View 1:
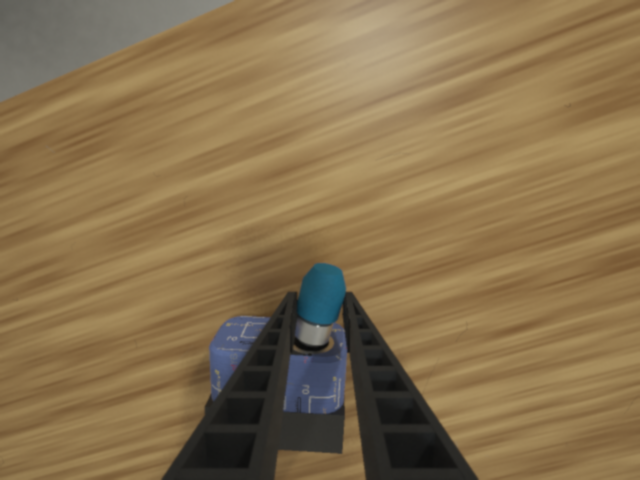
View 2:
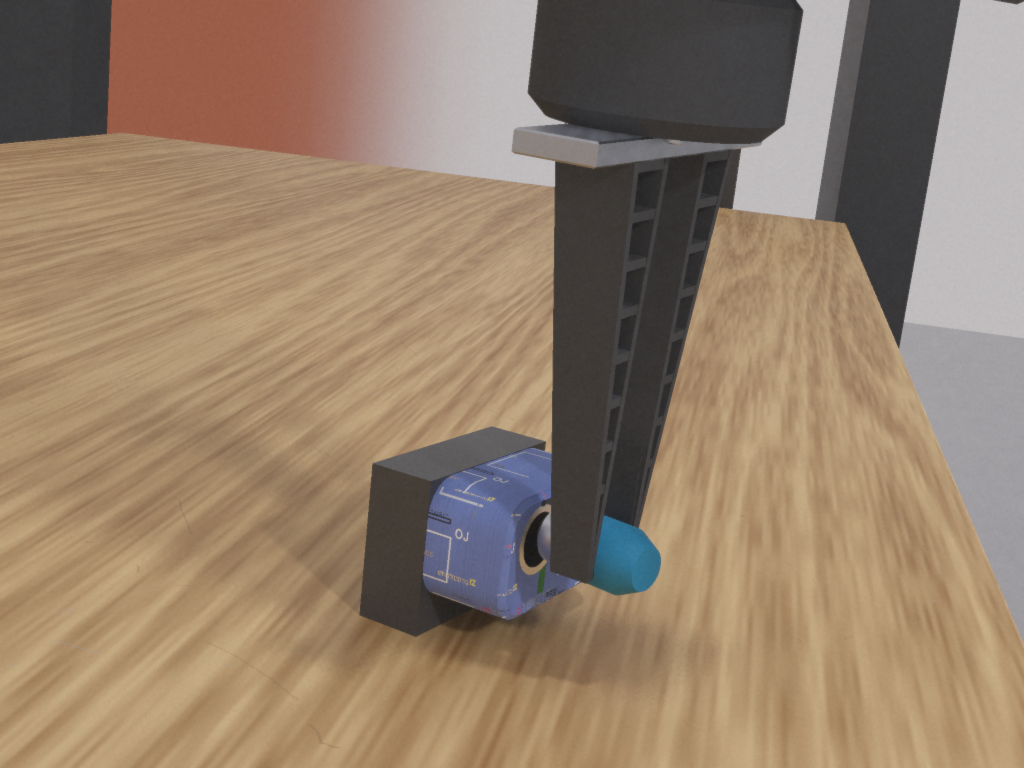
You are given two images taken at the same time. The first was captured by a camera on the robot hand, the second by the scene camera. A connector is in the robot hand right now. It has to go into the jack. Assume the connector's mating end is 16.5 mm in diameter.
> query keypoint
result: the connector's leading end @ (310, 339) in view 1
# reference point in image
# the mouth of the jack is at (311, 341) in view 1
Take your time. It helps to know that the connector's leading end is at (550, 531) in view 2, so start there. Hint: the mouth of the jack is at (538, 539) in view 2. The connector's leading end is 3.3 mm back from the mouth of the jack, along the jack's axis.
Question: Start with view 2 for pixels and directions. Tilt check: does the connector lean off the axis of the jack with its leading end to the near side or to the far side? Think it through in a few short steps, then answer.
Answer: Leading end at (550, 531)
30 mm back along its center line: (631, 563)
If it were straight, that would be at (642, 560)
The difference has a component of 7.8 px to the near side
At about 1.45 px/mm, that's 7.8 / 1.45 = 5.4 mm
Its back end leans asin(5.4 / 30) = 10° that way, so its leading end points to the far side
Answer: Far side
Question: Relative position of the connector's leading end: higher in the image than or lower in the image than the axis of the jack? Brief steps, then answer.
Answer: Leading end at (550, 531), jack at (538, 539)
Gap along the axis ≈ 3.3 mm
Pushed straight in, it lands at (540, 528)
Its miss has a component of 11.4 px toward the top of the picture
Scale that way ≈ 3.46 px/mm
Offset = 11.4 / 3.46 = 3.3 mm
Answer: Higher
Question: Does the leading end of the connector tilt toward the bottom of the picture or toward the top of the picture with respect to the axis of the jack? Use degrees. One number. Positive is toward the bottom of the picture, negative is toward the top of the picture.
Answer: -3
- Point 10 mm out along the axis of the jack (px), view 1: (312, 322)
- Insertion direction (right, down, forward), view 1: [-0.04, 0.96, 0.27]
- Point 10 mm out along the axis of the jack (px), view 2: (568, 549)
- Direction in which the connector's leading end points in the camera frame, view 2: [-0.72, -0.23, 0.65]
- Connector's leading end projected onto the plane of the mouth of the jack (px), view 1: (310, 345)
